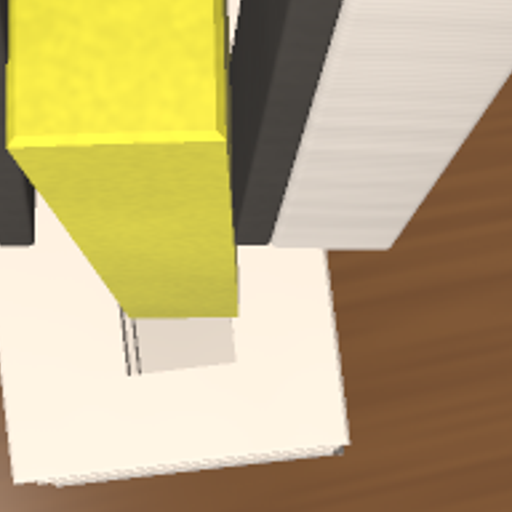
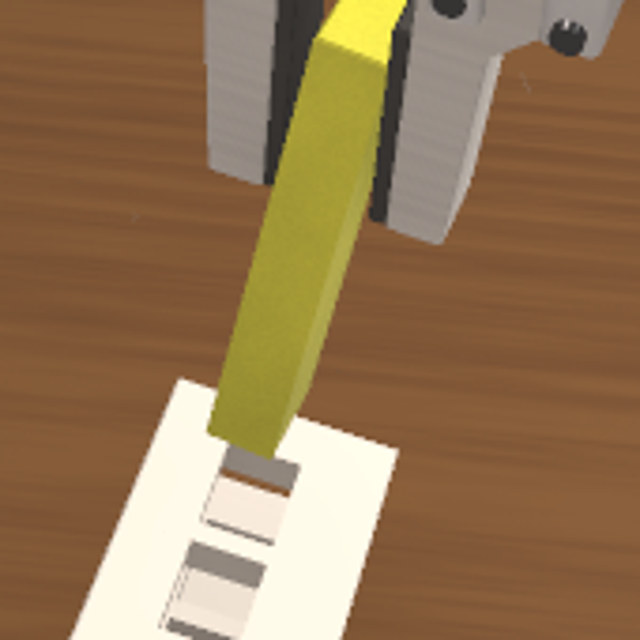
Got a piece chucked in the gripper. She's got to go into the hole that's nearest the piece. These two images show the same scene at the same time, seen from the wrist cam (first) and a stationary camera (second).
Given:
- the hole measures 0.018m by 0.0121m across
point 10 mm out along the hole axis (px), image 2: (263, 450)
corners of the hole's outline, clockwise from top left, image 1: (108, 216), (216, 202), (236, 362), (127, 375)
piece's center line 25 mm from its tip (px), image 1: (169, 185)
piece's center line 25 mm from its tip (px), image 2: (291, 296)
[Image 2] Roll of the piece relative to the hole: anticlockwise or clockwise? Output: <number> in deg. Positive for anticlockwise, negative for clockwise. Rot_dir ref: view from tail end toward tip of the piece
-6
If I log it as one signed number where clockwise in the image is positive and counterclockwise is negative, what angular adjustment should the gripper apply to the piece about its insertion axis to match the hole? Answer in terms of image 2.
-6°
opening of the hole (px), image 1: (172, 288)
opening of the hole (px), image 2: (250, 493)
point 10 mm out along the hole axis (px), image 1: (167, 276)
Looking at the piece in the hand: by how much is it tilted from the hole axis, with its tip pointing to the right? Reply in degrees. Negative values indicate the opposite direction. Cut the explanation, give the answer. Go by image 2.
0
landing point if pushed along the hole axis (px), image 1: (190, 264)
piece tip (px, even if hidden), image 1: (183, 235)
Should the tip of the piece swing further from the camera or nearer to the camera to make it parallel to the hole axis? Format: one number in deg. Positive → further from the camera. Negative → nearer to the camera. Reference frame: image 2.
0
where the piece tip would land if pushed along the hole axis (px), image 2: (232, 499)
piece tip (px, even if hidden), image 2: (257, 413)
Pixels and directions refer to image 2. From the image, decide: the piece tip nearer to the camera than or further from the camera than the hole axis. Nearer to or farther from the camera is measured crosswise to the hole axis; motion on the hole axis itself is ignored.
nearer
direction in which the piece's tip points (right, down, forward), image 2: [-0.23, 0.73, 0.64]
